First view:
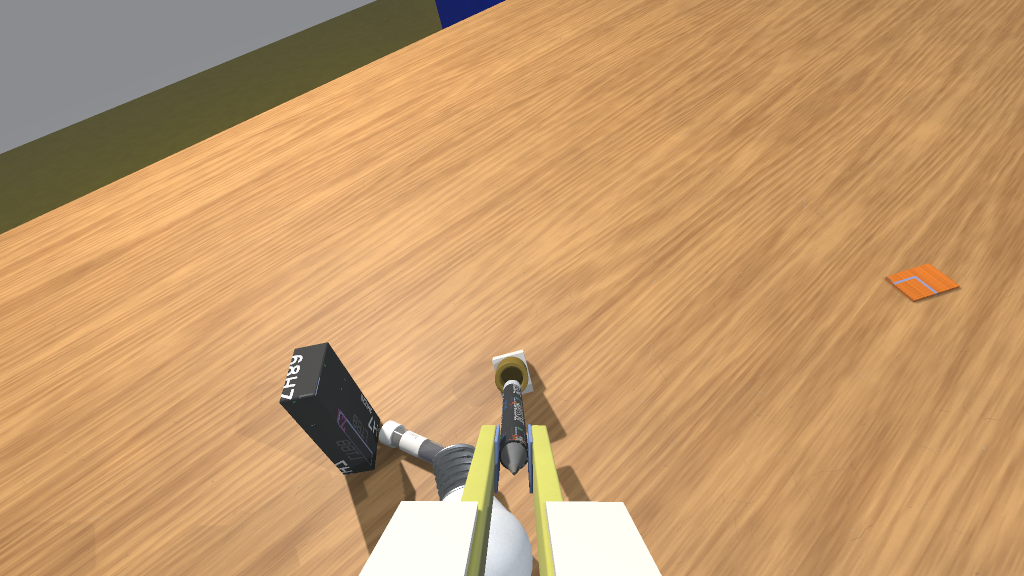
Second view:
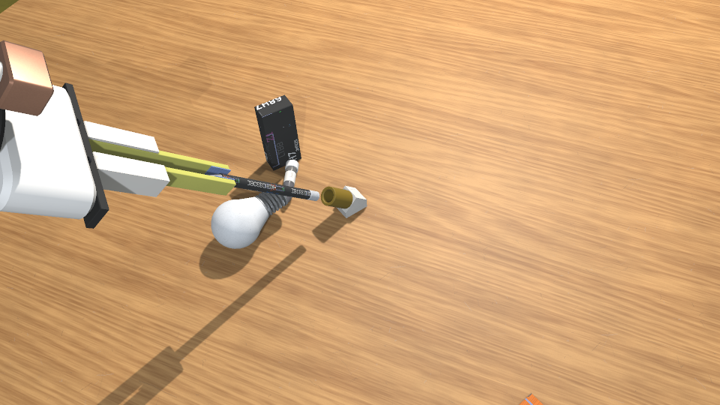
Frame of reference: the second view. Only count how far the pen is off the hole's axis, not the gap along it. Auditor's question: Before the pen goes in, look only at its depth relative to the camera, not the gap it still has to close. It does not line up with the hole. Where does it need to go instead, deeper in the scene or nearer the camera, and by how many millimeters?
Nearer the camera, 1.7 mm
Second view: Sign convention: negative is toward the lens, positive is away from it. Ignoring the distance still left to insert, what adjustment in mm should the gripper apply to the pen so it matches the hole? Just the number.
-1.7
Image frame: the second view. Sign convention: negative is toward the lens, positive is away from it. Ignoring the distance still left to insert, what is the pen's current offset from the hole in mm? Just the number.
1.7
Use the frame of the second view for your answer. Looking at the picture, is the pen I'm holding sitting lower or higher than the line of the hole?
lower
